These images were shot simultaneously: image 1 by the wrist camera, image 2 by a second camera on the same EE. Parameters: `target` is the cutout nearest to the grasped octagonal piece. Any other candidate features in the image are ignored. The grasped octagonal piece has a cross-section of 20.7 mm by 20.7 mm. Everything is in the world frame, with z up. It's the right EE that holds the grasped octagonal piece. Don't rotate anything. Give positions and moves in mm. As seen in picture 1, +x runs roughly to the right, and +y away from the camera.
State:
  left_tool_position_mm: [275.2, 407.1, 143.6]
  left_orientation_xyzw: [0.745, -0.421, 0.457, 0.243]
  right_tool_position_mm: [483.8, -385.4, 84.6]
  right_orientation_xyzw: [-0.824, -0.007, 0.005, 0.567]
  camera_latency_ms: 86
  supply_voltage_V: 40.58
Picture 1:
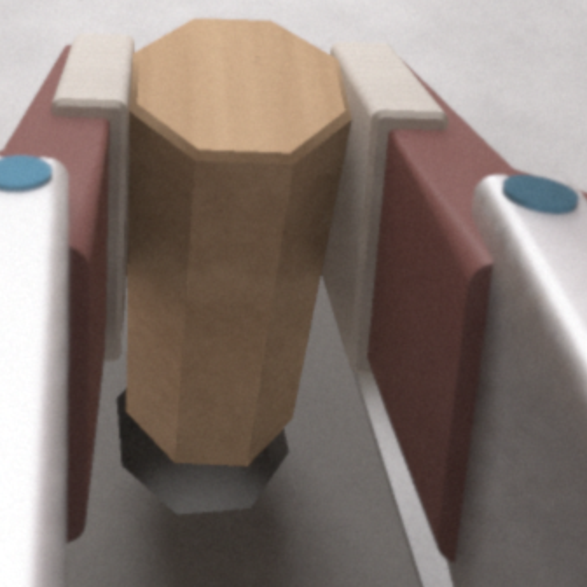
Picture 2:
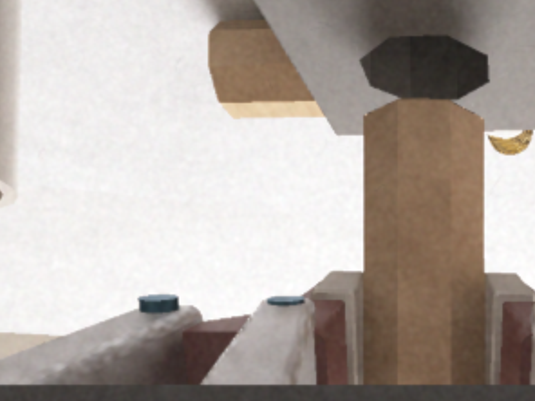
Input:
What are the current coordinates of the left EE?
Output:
[275.2, 407.1, 143.6]
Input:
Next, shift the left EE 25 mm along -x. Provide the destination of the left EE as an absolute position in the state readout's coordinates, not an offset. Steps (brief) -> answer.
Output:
Now at [275.2, 407.1, 143.6]
Move by [-25.0, 0.0, 0.0]
x: 275.2 - 25.0 = 250.2
y: 407.1 + 0.0 = 407.1
z: 143.6 + 0.0 = 143.6
Answer: [250.2, 407.1, 143.6]
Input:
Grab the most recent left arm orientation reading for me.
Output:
[0.745, -0.421, 0.457, 0.243]
